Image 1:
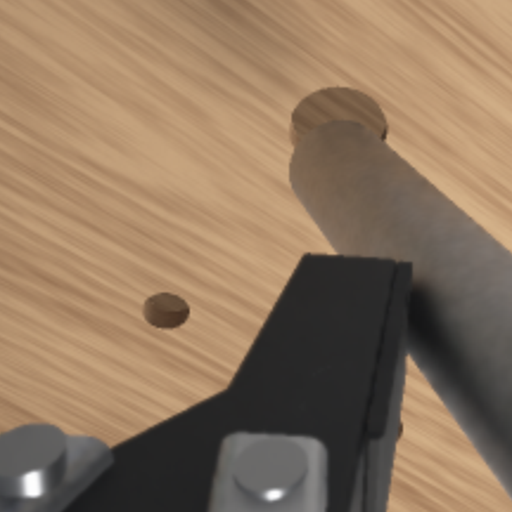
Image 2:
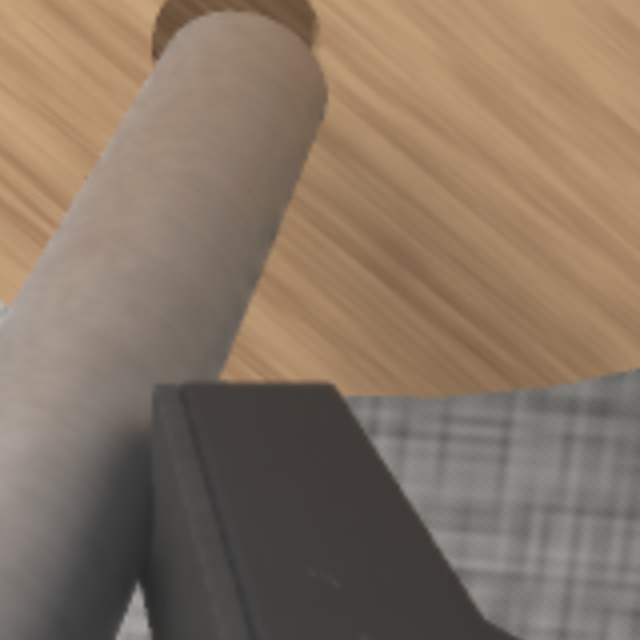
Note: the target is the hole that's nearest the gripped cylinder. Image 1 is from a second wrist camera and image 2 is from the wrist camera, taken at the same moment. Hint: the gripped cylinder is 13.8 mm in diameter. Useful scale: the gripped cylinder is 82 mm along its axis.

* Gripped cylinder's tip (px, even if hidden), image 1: (334, 163)
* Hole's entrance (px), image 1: (338, 129)
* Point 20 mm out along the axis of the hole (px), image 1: (331, 204)
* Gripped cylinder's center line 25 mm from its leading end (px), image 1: (390, 225)
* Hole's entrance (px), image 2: (235, 44)
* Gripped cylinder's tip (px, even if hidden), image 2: (247, 76)
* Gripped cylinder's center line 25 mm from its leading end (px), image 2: (161, 248)
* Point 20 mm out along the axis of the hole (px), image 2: (258, 116)
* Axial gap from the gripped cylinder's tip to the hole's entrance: 10 mm
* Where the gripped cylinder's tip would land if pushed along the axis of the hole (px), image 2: (236, 44)
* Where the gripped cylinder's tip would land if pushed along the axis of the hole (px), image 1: (337, 129)
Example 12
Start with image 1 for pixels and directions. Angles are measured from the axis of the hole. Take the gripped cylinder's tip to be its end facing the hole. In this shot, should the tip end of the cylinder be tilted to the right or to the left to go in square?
It should be tilted to the right.
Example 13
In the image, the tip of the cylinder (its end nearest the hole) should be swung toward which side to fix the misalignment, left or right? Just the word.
right
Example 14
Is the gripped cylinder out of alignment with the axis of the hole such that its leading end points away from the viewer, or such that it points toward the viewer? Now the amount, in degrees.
15° away
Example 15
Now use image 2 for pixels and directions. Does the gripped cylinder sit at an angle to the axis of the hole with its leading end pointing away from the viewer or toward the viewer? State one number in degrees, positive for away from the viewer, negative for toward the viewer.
-7
